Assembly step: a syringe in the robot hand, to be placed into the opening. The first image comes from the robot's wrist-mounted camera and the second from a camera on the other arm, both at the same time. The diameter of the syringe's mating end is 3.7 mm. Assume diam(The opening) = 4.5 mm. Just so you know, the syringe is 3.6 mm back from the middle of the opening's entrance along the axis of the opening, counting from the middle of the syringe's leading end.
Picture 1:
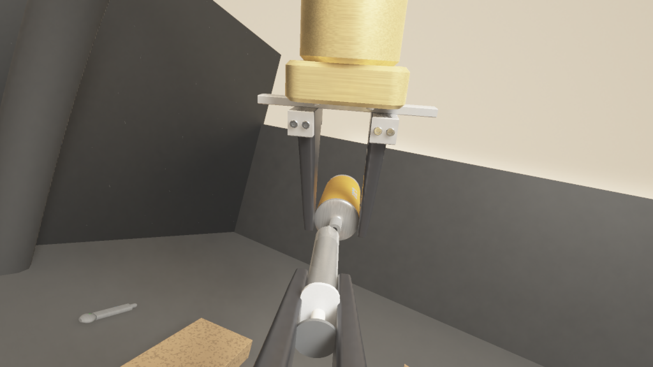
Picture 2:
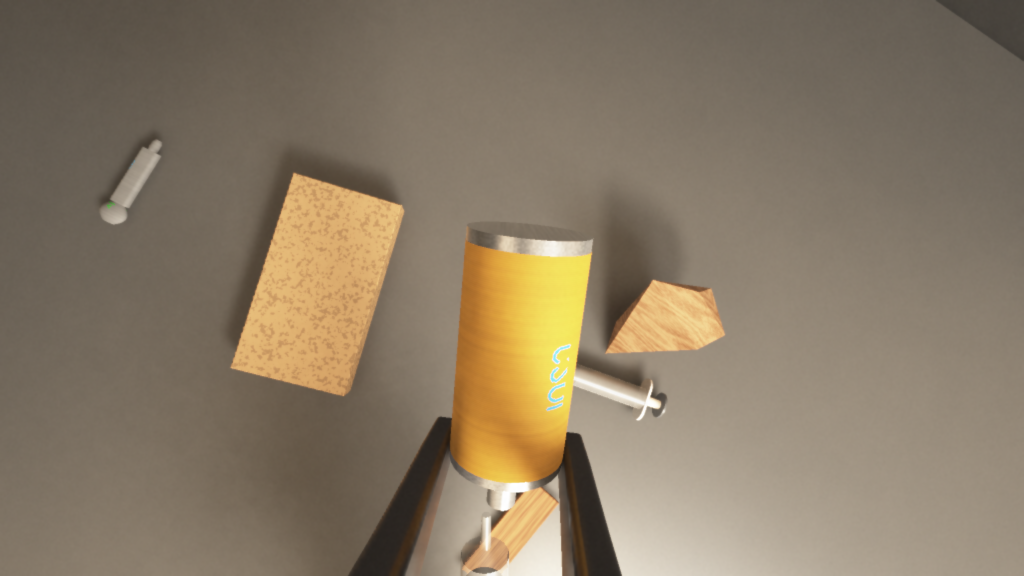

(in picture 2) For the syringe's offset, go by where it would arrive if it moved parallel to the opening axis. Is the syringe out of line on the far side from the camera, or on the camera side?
On the camera side, 3.4 mm.
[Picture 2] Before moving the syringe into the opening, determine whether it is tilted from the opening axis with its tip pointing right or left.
Left
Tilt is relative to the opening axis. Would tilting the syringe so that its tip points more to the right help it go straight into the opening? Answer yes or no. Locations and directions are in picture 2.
yes
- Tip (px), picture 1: (328, 227)
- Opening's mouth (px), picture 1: (334, 229)
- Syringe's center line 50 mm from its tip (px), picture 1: (324, 264)
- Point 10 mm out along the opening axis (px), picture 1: (333, 235)
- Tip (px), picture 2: (486, 514)
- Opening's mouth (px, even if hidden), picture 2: (500, 500)
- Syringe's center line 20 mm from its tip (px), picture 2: (484, 564)
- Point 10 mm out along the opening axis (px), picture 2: (498, 525)
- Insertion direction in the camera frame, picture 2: [0.10, -0.97, -0.24]
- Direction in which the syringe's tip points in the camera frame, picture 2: [0.04, -0.97, -0.24]
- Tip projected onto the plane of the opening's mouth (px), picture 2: (487, 505)
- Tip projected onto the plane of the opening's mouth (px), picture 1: (329, 225)
